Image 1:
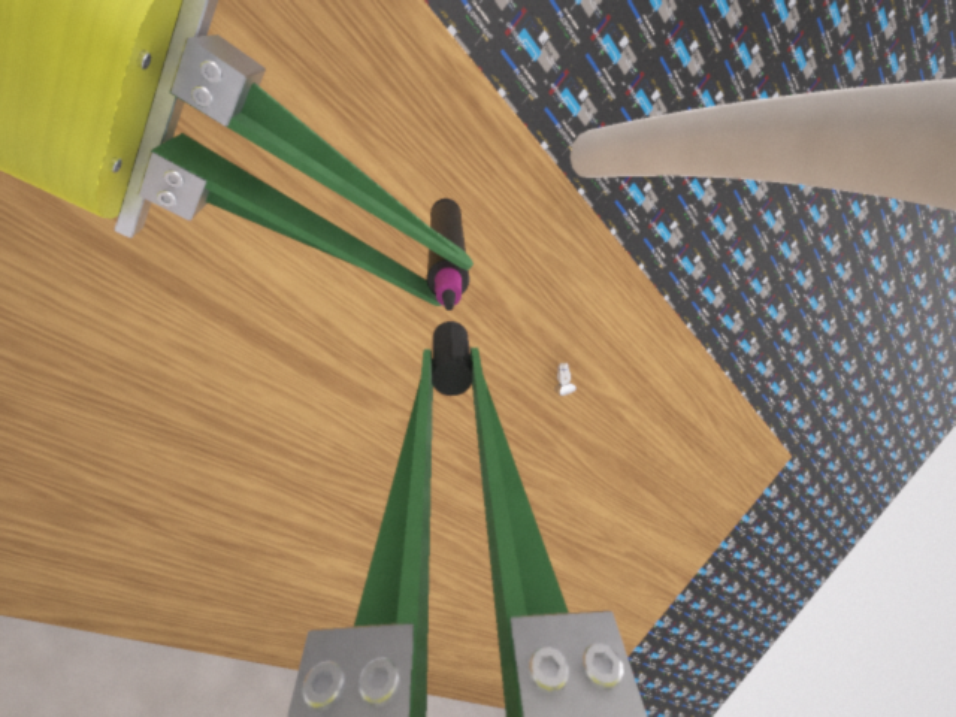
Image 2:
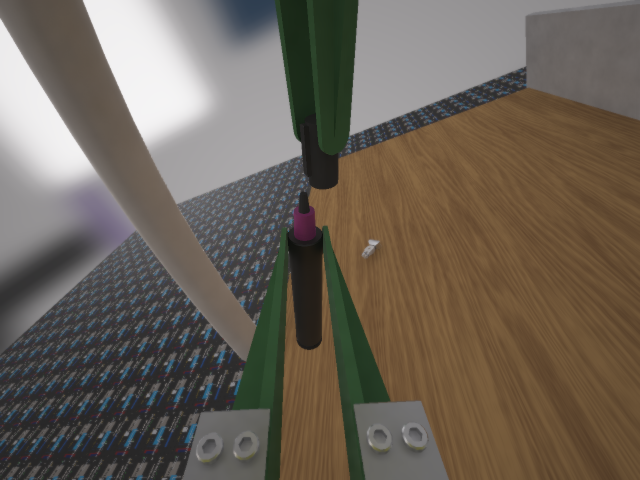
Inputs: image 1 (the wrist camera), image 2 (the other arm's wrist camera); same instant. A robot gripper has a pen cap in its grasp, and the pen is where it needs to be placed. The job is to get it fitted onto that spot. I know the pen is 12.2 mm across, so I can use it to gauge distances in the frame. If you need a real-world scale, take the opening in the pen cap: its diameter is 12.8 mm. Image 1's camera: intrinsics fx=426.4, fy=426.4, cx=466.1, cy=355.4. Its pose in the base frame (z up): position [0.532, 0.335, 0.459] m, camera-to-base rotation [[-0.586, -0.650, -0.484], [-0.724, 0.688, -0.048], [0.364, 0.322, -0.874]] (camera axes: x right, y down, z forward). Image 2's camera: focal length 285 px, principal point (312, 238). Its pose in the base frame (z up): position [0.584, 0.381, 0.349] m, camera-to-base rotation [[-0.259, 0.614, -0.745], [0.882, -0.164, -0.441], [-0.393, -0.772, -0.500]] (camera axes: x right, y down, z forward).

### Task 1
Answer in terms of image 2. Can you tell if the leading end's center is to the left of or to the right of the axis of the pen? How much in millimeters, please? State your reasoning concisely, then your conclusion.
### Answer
Leading end at (323, 182), pen at (303, 193)
Gap along the axis ≈ 1.4 mm
Pushed straight on, it lands at (323, 184)
Its miss has a component of 20.3 px to the right
Scale that way ≈ 1.95 px/mm
Offset = 20.3 / 1.95 = 10.4 mm
Answer: right, 10.4 mm
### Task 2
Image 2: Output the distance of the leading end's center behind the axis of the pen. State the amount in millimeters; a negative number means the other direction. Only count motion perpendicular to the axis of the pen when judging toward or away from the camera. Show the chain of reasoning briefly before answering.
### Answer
Image 2: leading end at (323, 182), pen at (303, 193)
Image 1: leading end at (450, 336), pen at (449, 306)
Let g be the gap along the axis, d the offset away from image 2's camera, and s the offset to the right in image 2
s ≈ 10.4 mm
In image 2 it looks 5.3 mm out along the axis: 0.86 g + 0.5 d - 0.02 s = 5.3
In image 1 it looks 0.1 mm across the axis (right is positive): 0.77 d - 0.63 s = 0.1
Solving: g = 1.4 mm, d = 8.6 mm
Answer: +8.6
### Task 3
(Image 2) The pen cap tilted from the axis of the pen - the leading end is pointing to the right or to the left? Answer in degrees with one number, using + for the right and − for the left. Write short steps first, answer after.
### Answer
Leading end at (323, 182)
10 mm back along its center line: (323, 164)
If it were straight, that would be at (323, 164)
The difference has a component of 0.8 px to the left
At about 2.01 px/mm, that's 0.8 / 2.01 = 0.4 mm
Its back end leans asin(0.4 / 10) = 2° that way, so its leading end points to the right
Answer: +2
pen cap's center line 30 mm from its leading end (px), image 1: (452, 376)
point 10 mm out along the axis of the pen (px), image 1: (449, 318)
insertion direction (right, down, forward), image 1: [-0.05, -0.57, 0.82]
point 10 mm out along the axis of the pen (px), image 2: (302, 174)
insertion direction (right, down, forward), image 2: [0.01, 0.77, 0.63]
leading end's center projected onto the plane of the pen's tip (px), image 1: (450, 334)
